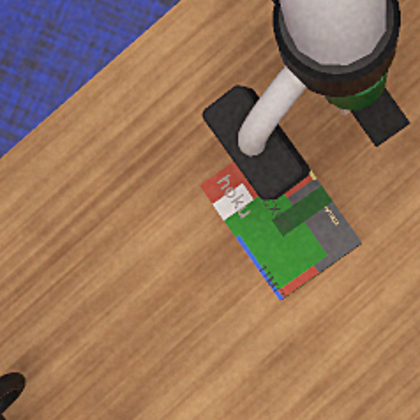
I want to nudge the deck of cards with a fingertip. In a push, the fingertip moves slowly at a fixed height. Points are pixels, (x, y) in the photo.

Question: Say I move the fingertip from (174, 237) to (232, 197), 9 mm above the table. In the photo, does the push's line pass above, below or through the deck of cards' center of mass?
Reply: Above it

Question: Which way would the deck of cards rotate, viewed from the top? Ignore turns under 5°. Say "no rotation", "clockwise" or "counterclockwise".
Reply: clockwise
